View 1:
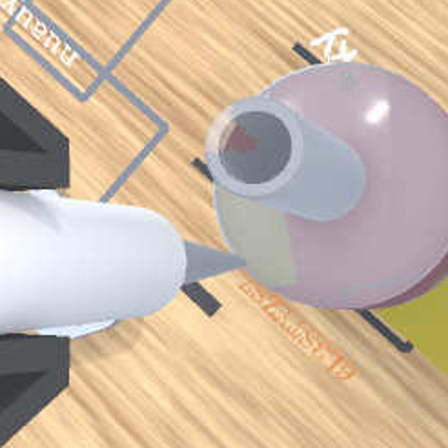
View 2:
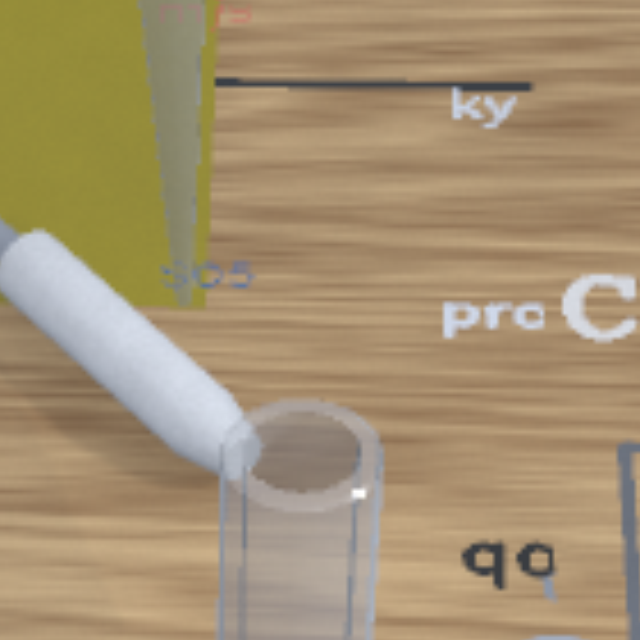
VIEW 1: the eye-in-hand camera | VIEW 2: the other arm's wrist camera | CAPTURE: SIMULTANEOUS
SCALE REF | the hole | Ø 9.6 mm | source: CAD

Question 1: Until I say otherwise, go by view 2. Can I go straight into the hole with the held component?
Not yet. Tilt the held component's tail end 2.1° right, pivoting on its tip. Shift the held component 10 mm right and 11 mm to the near side. Then slide it straight in.

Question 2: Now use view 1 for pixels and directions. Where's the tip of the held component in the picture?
(241, 262)

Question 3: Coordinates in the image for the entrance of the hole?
(254, 147)

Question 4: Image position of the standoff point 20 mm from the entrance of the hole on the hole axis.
(215, 129)

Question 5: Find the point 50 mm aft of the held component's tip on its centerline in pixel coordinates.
(123, 262)

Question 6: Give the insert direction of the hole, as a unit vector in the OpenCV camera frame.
[0.43, 0.03, 0.90]

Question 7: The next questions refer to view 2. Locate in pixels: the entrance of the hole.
(302, 451)

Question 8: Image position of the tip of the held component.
(184, 301)

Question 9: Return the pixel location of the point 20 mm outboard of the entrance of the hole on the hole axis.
(309, 265)

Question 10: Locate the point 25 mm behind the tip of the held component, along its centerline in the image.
(174, 56)

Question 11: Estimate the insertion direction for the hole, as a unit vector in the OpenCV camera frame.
[0.03, 0.65, 0.76]

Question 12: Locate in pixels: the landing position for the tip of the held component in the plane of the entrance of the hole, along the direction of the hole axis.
(183, 356)

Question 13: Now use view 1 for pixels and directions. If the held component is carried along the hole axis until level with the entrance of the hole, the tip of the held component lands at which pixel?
(252, 263)
